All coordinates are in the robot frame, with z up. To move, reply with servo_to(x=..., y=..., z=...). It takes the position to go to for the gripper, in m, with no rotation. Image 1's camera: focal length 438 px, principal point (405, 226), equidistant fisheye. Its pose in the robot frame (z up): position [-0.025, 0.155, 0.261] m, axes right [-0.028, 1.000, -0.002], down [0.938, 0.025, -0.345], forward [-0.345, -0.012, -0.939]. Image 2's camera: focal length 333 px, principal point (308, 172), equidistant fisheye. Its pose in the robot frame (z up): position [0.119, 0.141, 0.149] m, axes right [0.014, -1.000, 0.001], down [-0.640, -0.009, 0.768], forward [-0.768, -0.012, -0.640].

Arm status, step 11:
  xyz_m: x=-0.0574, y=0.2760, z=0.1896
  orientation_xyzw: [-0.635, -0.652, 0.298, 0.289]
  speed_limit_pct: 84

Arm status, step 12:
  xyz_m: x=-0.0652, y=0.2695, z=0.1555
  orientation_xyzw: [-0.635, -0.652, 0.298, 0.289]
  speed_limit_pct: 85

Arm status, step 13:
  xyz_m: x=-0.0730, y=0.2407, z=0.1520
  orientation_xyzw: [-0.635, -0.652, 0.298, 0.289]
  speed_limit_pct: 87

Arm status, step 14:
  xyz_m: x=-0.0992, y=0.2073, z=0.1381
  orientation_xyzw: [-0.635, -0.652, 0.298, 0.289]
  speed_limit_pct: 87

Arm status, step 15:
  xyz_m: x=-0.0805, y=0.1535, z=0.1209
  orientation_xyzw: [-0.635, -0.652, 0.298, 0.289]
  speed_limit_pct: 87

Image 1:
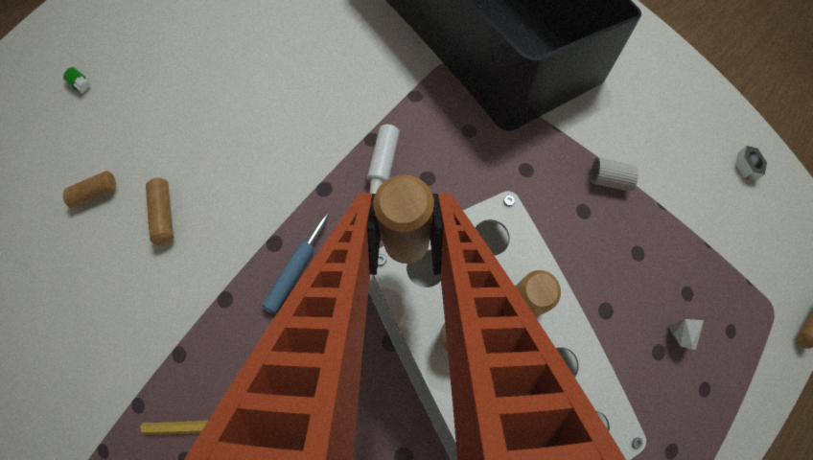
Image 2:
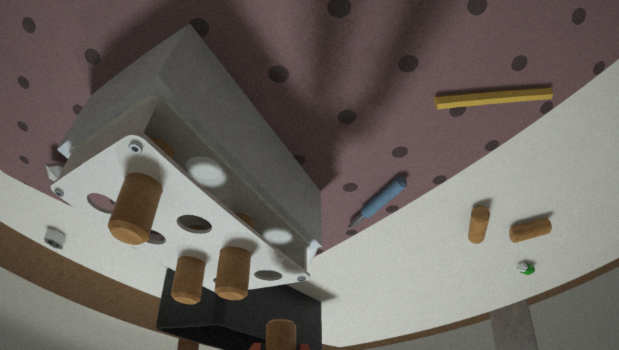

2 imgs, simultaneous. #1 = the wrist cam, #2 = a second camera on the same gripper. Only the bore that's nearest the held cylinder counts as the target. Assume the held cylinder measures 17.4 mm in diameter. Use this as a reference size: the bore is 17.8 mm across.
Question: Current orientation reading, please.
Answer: [-0.635, -0.652, 0.298, 0.289]

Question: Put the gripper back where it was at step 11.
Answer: servo_to(x=-0.0574, y=0.2760, z=0.1896)

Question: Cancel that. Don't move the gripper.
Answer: servo_to(x=-0.0805, y=0.1535, z=0.1209)
